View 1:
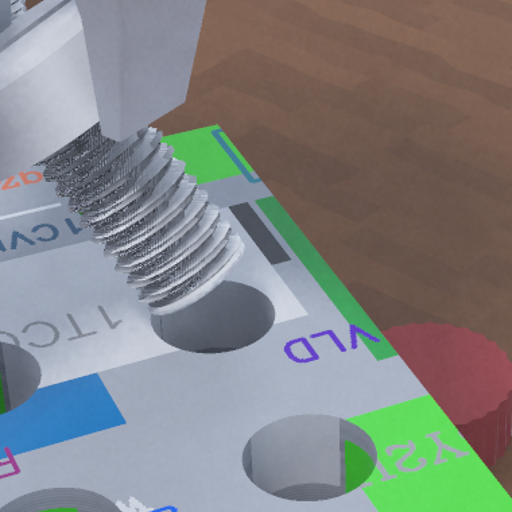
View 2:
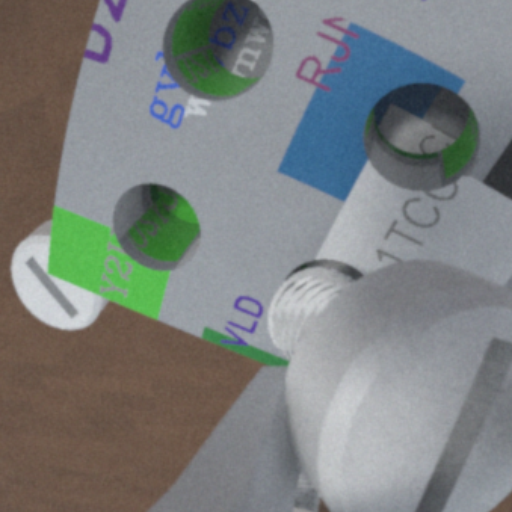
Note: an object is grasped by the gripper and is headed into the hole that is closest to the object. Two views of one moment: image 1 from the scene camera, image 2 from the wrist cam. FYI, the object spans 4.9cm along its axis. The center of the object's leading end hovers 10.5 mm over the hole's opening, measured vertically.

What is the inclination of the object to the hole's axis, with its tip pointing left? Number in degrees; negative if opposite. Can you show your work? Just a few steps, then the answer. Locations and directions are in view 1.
Tip at [198, 279]
30 mm back along its center line: [88, 136]
If it were straight, that would be at [188, 124]
The difference has a component of 101.7 px left
At about 6.41 px/mm, that's 101.7 / 6.41 = 15.9 mm
Its tail end leans asin(15.9 / 30) = 32° that way, so its tip points right
Answer: -32
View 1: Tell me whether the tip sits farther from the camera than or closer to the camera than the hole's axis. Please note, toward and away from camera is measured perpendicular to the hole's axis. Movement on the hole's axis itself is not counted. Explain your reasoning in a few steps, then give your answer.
View 1: tip at [198, 279], hole at [213, 315]
View 2: tip at [313, 313], hole at [327, 301]
Let g be the gap along the axis, d the offset away from view 1's camera, and s the offset to the right in view 1
s ≈ -2.0 mm
In view 1 it looks 6.2 mm out along the axis: 0.81 g + 0.59 d = 6.2
In view 2 it looks -2.2 mm across the axis (right is positive): 0.86 d - 0.51 s = -2.2
Solving: g = 10.4 mm, d = -3.7 mm
Answer: Closer
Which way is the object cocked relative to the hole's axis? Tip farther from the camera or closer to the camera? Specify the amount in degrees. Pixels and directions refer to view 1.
Closer, 15°
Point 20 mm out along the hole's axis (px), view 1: [206, 218]
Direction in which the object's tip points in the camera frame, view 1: [0.52, 0.75, 0.41]
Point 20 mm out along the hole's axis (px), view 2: [313, 360]
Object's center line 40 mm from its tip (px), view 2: [424, 403]
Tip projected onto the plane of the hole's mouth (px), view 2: [321, 285]
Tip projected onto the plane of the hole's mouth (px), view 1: [202, 329]
